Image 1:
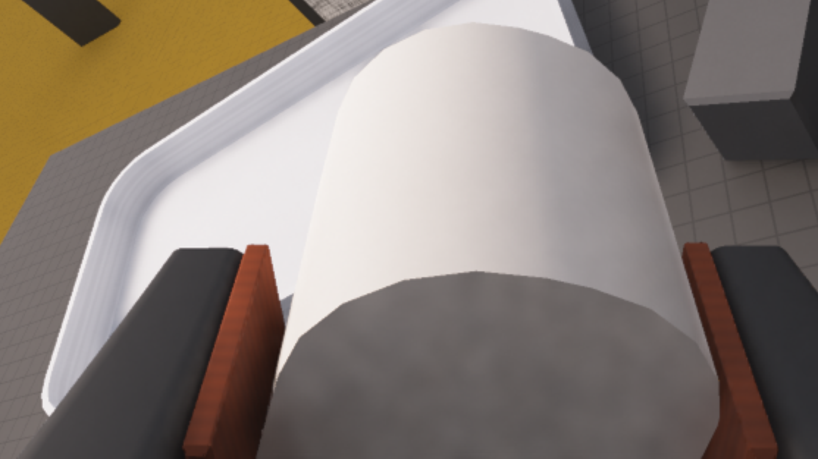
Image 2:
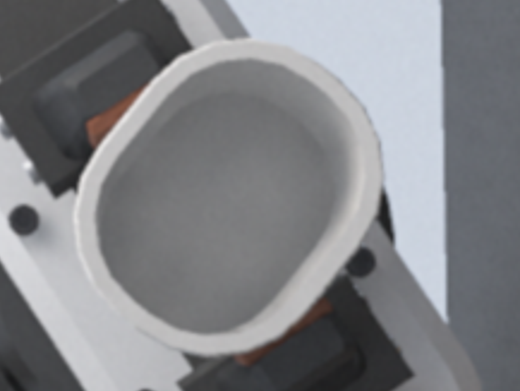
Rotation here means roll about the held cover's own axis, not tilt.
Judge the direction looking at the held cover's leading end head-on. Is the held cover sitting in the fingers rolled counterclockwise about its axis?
yes
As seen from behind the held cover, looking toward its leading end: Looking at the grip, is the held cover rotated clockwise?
yes
